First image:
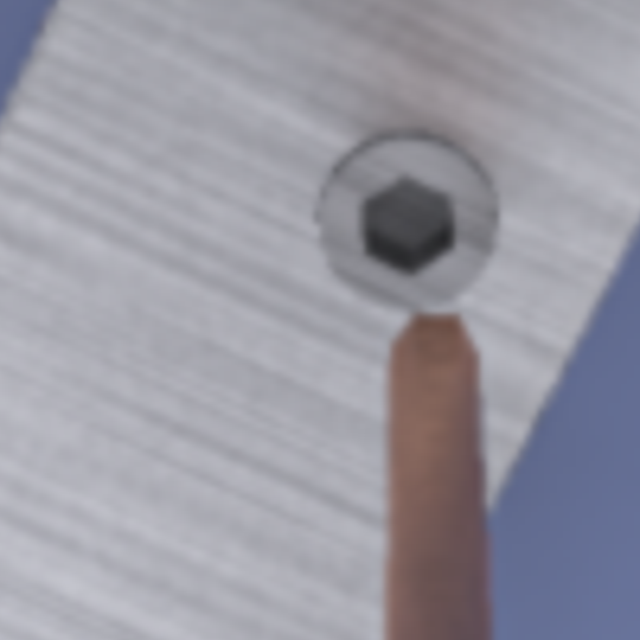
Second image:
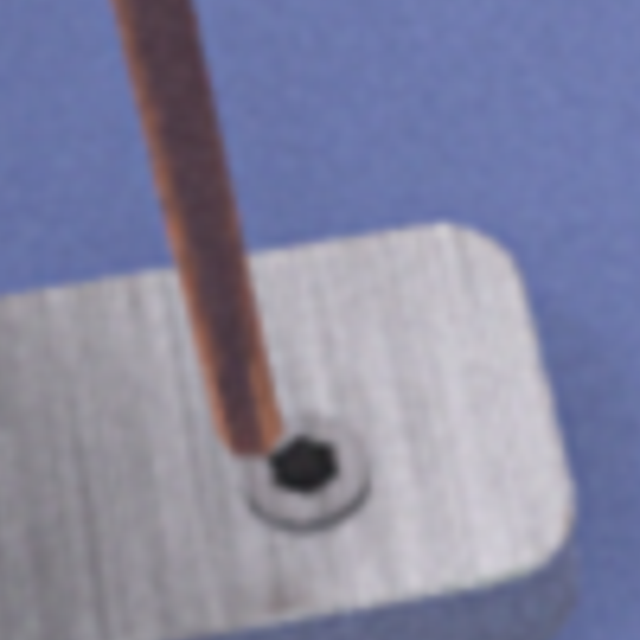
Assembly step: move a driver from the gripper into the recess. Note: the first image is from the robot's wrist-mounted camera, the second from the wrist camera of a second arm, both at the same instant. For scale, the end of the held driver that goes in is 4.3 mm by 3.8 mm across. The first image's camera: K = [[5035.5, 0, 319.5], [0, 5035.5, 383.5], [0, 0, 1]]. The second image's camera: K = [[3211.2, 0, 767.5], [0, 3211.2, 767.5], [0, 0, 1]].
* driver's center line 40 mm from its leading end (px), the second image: (154, 10)
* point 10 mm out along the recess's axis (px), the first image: (407, 281)
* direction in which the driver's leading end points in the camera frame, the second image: [-0.01, 0.48, 0.88]
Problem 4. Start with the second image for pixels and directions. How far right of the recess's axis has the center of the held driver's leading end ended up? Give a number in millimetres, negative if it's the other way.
-3
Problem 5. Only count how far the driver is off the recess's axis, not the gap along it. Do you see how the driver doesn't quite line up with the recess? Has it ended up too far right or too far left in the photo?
It's ended up too far left.
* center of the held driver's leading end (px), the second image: (251, 435)
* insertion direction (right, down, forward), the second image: [-0.01, 0.48, 0.88]
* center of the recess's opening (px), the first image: (408, 226)
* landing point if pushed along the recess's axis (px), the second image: (267, 507)
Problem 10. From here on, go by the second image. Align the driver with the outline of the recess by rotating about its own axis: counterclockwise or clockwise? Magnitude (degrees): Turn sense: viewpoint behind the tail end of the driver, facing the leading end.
clockwise, 21.7 degrees
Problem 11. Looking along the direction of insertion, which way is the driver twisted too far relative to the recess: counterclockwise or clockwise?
counterclockwise
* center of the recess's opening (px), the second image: (304, 465)
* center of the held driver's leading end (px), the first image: (434, 349)
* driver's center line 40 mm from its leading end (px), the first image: (438, 632)
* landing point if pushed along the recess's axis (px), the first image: (433, 301)
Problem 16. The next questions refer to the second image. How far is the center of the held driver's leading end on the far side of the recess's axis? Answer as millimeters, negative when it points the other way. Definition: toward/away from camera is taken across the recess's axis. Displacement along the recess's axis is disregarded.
-3
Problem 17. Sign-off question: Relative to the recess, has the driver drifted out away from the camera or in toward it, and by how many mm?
In toward the camera, 3 mm
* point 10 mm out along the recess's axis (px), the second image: (286, 378)
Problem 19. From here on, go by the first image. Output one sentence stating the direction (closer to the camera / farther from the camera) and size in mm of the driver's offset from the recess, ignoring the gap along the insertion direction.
The driver is 4 mm farther from the camera.
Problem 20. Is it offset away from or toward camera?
Away
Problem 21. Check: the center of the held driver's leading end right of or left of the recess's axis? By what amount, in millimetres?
right, 1 mm
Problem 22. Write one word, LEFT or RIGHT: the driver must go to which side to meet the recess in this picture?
LEFT
